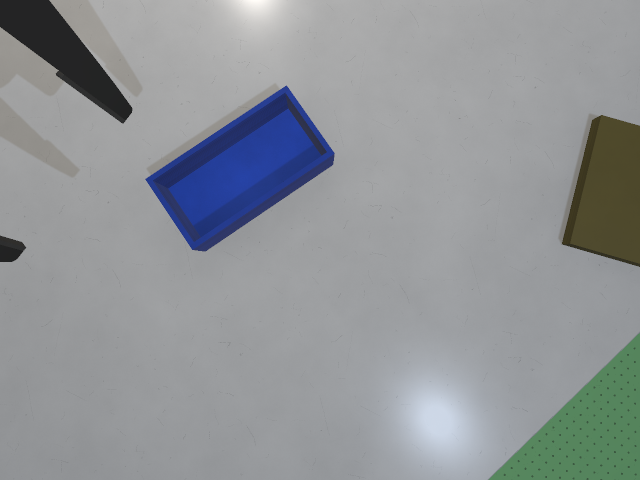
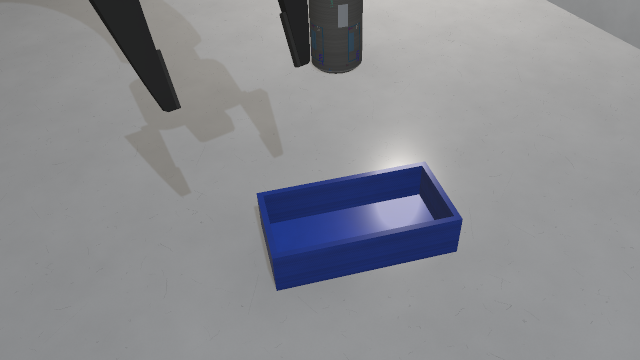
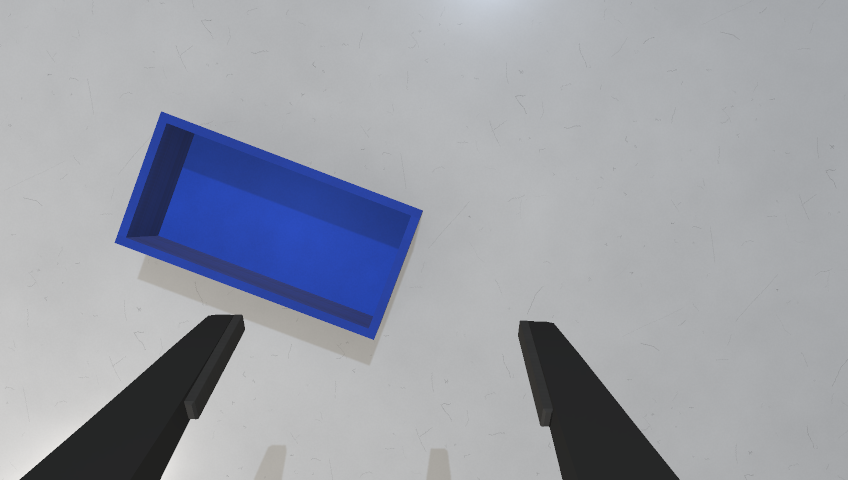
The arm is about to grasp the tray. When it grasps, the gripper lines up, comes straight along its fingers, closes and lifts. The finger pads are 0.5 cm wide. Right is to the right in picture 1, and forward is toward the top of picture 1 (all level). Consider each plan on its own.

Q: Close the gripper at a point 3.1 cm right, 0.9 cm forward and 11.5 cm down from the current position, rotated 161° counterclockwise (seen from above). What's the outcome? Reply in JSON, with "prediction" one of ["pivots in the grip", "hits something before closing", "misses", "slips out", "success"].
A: {"prediction": "success"}

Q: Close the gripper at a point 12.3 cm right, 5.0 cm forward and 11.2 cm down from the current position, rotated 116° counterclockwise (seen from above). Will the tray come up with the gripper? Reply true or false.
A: true

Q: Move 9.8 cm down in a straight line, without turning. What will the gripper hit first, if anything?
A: Nothing

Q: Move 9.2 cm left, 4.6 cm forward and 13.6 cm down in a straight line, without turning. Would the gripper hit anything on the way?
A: Yes.

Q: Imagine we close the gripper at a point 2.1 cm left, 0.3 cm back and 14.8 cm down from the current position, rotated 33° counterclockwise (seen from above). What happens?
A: A finger hits the table on the way in.

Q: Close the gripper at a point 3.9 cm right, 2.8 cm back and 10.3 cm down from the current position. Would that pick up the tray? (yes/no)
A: no

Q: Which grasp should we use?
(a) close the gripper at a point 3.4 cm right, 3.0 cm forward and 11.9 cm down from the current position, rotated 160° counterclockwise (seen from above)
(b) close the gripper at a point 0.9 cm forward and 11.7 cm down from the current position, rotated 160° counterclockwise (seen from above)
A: (b)
